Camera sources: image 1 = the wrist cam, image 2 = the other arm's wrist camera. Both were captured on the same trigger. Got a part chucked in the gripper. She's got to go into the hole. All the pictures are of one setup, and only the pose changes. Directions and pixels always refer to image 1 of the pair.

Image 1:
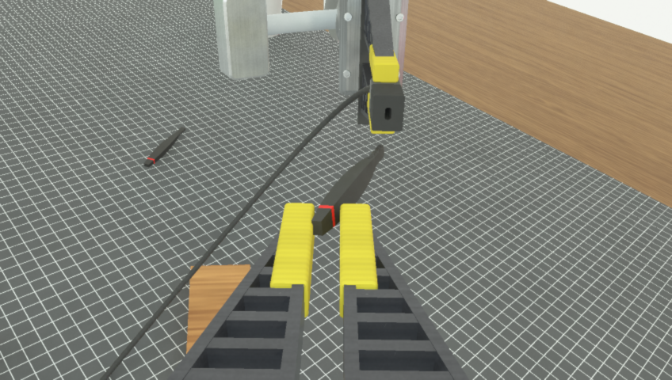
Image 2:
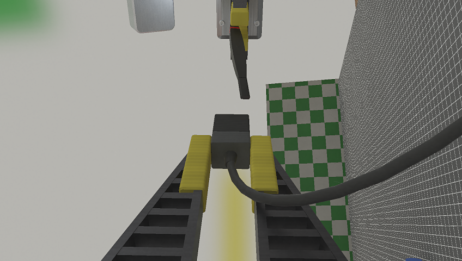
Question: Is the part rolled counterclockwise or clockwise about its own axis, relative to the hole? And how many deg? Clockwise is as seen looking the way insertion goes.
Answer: Counterclockwise, 7°
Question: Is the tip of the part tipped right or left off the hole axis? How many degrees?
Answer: Right, 16°
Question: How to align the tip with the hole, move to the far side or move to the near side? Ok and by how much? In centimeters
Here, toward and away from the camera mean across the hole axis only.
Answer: Near side, 0.52 cm
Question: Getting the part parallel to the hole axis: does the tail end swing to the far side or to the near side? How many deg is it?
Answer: Far side, 10°
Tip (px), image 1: (381, 150)
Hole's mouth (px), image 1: (388, 113)

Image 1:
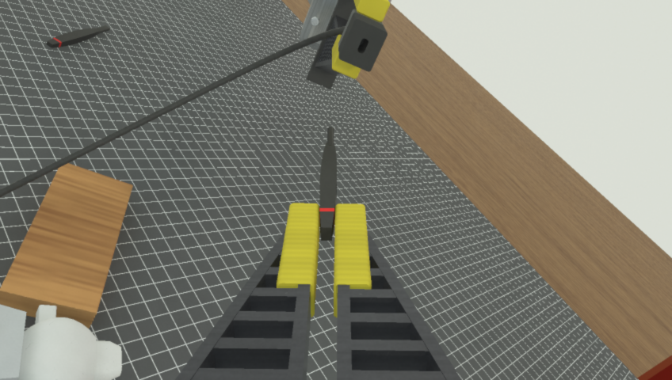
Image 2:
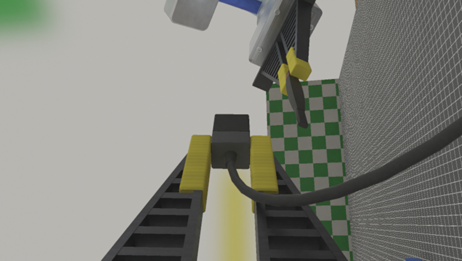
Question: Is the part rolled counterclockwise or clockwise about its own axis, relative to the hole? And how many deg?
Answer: Counterclockwise, 23°
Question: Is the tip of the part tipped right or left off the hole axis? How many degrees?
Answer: Right, 1°
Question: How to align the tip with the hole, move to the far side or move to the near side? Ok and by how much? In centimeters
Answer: Near side, 2.98 cm
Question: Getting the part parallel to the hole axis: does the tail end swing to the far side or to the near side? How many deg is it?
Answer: Near side, 2°
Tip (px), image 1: (330, 132)
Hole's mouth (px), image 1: (363, 45)

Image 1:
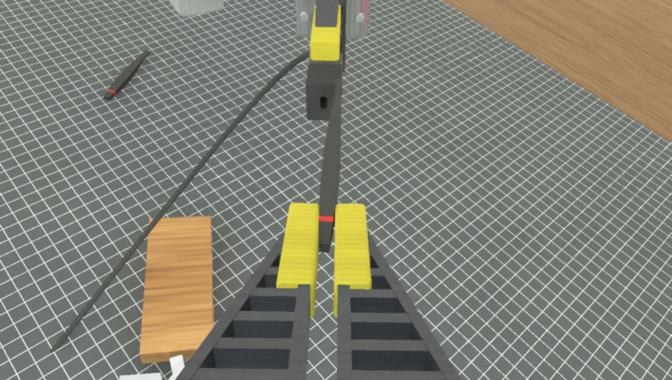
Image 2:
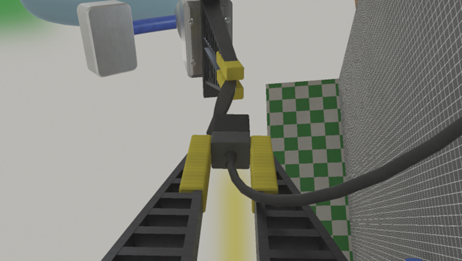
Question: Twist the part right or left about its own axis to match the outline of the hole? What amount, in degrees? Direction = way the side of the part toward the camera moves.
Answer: 0°
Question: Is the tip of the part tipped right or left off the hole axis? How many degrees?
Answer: Right, 2°
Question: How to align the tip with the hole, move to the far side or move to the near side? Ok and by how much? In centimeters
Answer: Far side, 0.99 cm
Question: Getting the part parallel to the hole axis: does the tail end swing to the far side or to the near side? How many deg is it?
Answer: Near side, 8°
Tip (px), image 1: (338, 84)
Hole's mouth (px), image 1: (323, 102)

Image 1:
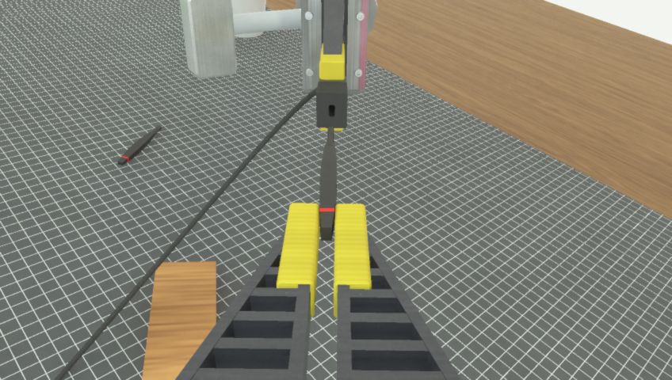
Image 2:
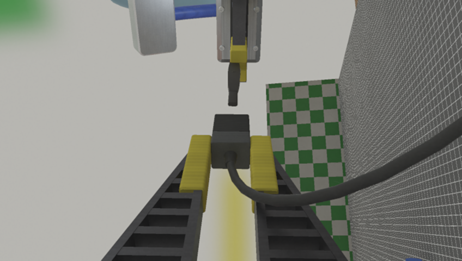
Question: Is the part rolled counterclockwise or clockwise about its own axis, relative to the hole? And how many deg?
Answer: 0°
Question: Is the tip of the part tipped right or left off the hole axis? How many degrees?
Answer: 0°
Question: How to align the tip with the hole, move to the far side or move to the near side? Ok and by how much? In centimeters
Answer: 0.00 cm
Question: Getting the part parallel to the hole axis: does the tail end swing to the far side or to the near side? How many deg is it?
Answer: 0°
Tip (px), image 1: (330, 132)
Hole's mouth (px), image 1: (331, 110)
